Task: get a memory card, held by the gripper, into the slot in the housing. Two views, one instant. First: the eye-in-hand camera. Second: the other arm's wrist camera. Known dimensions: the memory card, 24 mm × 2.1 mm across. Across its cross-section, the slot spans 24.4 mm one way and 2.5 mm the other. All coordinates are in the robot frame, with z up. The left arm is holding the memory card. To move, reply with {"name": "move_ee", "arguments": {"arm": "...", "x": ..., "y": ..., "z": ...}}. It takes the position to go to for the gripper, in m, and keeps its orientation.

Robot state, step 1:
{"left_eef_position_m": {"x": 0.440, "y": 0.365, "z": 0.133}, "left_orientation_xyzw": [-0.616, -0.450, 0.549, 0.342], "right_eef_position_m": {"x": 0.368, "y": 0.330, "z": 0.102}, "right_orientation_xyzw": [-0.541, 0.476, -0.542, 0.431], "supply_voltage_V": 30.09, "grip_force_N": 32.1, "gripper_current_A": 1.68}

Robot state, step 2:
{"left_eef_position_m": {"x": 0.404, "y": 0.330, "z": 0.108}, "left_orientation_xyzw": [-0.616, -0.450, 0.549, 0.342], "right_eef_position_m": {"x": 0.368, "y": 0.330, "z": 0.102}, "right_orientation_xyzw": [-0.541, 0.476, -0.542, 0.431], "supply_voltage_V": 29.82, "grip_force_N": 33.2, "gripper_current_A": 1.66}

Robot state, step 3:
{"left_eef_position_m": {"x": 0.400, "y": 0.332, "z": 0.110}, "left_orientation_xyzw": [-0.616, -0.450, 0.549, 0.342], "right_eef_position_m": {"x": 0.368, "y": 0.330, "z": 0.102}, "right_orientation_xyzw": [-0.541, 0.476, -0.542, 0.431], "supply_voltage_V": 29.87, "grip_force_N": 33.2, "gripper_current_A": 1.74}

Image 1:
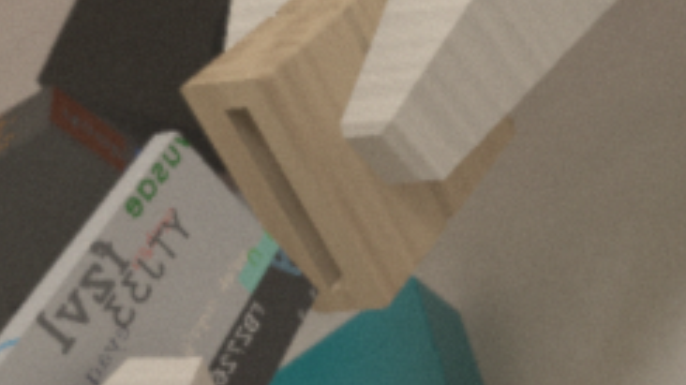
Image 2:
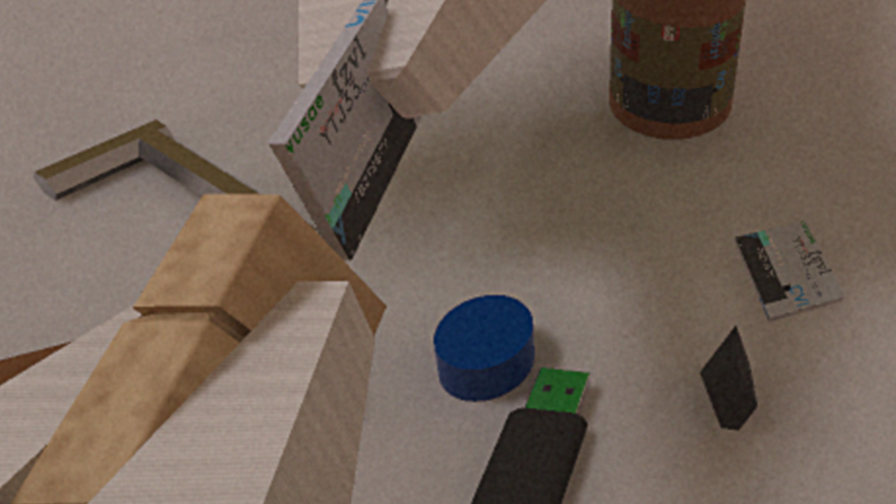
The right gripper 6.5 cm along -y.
{"name": "move_ee", "arguments": {"arm": "right", "x": 0.368, "y": 0.265, "z": 0.102}}
